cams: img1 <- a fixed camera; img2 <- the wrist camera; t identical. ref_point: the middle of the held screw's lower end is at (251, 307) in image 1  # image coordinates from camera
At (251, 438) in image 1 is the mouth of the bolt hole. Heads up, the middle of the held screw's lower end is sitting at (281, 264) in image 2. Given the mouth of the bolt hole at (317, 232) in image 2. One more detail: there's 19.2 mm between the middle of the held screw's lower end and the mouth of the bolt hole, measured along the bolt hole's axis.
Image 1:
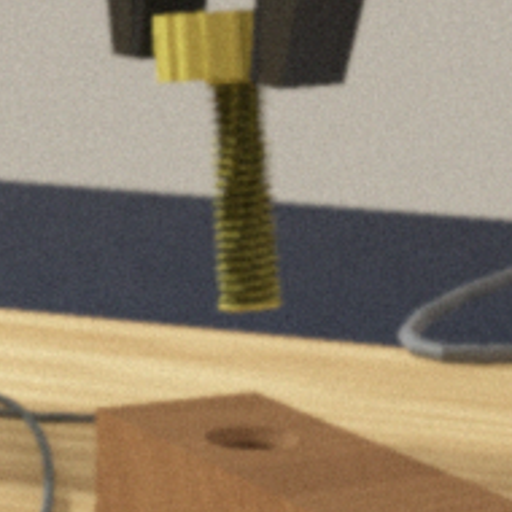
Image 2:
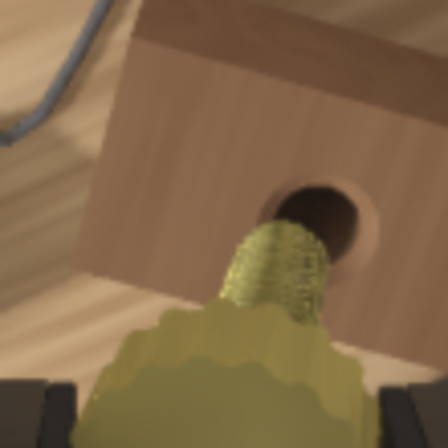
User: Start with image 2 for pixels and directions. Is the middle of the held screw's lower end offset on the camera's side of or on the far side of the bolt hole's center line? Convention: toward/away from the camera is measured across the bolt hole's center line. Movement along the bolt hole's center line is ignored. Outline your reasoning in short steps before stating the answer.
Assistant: Image 2: tip at (281, 264), bolt hole at (317, 232)
Image 1: tip at (251, 307), bolt hole at (251, 438)
Let g be the gap along the axis, d the offset away from image 2's camera, and s the offset to the right in image 2
s ≈ -4.3 mm
In image 2 it looks 2.7 mm out along the axis: 0.38 g + 0.93 d + 0.03 s = 2.7
In image 1 it looks 20.1 mm out along the axis: 0.97 g - 0.2 d - 0.15 s = 20.1
Solving: g = 19.1 mm, d = -4.8 mm
Answer: Camera's side
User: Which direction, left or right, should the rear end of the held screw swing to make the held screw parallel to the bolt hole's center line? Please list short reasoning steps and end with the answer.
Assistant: Tip at (281, 264)
30 mm back along its center line: (244, 402)
If it were straight, that would be at (290, 405)
The difference has a component of 45.9 px left
At about 11.9 px/mm, that's 45.9 / 11.9 = 3.9 mm
Its rear end leans asin(3.9 / 30) = 7° that way, so its tip points right
Answer: Right
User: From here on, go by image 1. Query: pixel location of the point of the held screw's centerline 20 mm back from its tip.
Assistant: (242, 176)
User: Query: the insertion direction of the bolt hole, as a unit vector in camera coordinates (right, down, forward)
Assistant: [-0.02, 0.96, 0.26]
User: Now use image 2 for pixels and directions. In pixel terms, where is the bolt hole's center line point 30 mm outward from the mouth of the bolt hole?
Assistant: (332, 346)
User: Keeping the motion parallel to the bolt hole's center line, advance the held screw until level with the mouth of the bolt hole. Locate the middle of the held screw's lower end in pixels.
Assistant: (277, 199)
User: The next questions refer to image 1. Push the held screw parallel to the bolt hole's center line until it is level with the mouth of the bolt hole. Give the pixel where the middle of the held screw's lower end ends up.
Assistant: (247, 428)
